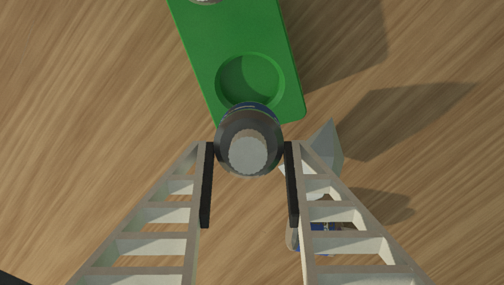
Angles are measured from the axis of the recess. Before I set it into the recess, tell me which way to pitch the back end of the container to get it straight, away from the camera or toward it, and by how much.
Away from the camera by 20.5°
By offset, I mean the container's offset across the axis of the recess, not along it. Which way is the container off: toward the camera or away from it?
Away from the camera, 2.3 mm.
